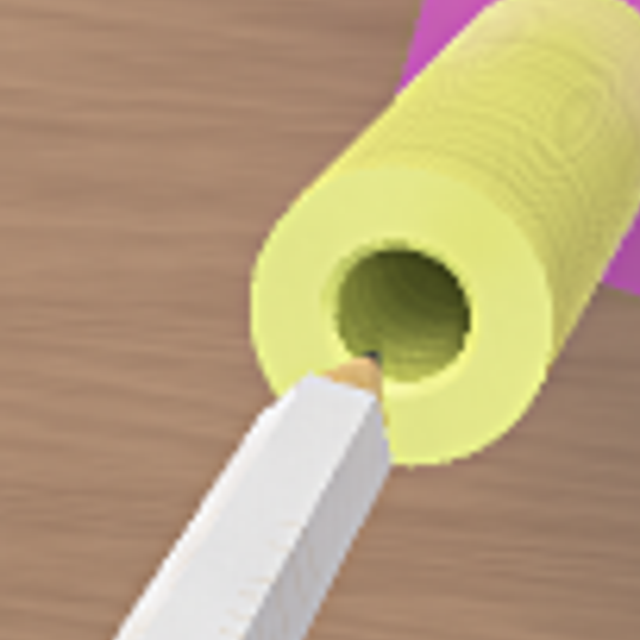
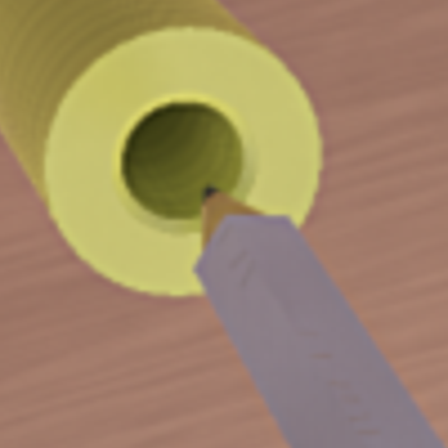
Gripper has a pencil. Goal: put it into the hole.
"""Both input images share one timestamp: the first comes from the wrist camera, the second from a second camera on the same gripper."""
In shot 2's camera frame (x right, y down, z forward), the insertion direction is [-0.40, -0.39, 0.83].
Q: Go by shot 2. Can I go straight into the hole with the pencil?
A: Not yet. Tilt the pencil's rear end 3° to the right, pivoting on its leading end. Then slide it straight in.
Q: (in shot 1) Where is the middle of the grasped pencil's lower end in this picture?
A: (373, 356)
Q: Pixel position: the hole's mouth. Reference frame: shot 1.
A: (399, 319)
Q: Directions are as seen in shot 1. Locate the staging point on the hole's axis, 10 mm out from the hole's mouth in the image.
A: (368, 360)
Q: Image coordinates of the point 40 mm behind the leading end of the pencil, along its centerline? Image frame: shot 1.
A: (255, 562)
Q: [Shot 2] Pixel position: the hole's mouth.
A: (185, 164)
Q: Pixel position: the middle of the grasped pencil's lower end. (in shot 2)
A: (209, 192)
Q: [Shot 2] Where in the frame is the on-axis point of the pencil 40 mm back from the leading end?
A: (322, 378)
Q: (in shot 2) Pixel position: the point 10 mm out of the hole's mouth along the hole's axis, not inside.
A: (214, 200)
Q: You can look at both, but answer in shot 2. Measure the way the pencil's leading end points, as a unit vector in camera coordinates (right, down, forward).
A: [-0.35, -0.40, 0.85]
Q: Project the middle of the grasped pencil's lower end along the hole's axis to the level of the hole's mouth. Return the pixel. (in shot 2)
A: (185, 161)
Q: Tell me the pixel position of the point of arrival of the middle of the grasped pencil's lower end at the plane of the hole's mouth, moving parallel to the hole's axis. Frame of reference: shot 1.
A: (398, 322)
